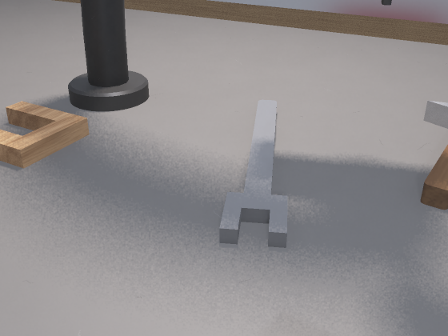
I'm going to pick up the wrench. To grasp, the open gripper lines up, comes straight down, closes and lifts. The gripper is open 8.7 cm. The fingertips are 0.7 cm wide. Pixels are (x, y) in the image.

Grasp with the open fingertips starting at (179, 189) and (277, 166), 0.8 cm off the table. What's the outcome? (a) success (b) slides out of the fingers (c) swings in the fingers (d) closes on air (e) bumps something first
c
